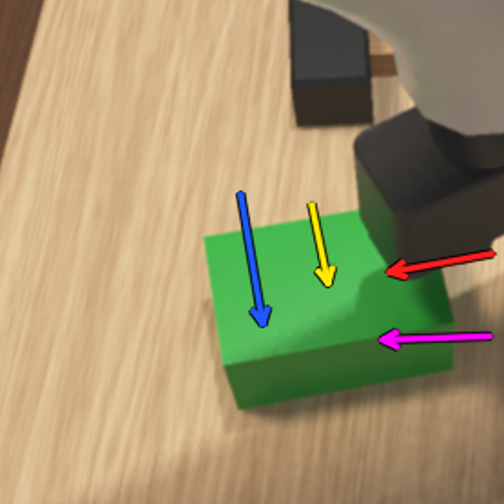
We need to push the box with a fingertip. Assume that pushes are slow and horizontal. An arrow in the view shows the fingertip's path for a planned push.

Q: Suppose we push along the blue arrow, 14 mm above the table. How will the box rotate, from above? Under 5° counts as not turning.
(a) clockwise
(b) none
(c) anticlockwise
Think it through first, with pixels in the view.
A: The push goes from (240, 194) to (262, 323).
In the view, it goes mostly down.
The center of mass is at (330, 304). Projected to the push's height, it's at (332, 317).
The push's line passes left of the center of mass.
Pushing down, left of the center of mass, turns it counterclockwise.
Answer: c
